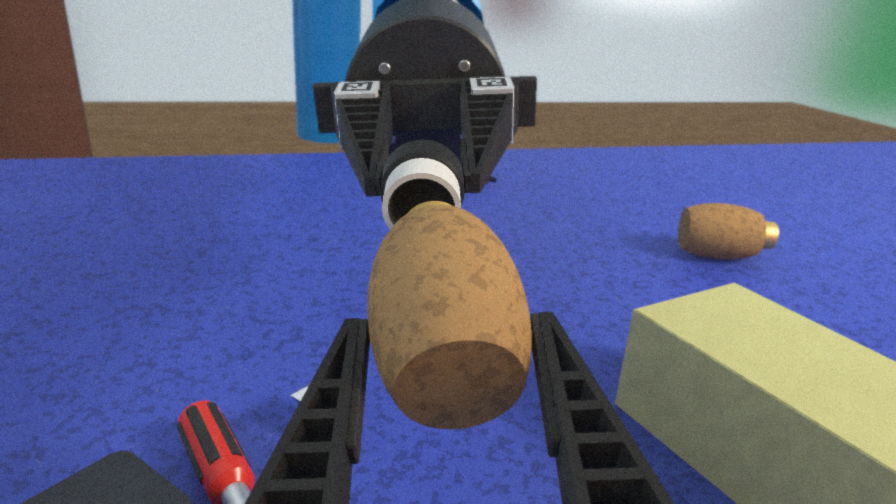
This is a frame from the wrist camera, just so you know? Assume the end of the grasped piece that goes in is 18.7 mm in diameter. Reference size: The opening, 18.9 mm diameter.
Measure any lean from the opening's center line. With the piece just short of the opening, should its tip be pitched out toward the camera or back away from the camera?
Back away from the camera
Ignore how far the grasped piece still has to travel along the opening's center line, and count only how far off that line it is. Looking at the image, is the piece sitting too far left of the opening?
No
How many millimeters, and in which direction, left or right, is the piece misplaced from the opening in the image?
3.4 mm, right
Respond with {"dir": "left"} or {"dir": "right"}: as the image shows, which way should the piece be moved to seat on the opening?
{"dir": "left"}
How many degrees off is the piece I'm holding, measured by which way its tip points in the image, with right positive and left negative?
-6°
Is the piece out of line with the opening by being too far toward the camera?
No
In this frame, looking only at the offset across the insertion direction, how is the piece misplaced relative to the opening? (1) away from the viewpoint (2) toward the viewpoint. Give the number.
1
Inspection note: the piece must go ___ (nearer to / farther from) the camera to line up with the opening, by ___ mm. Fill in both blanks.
Nearer to, 2.5 mm
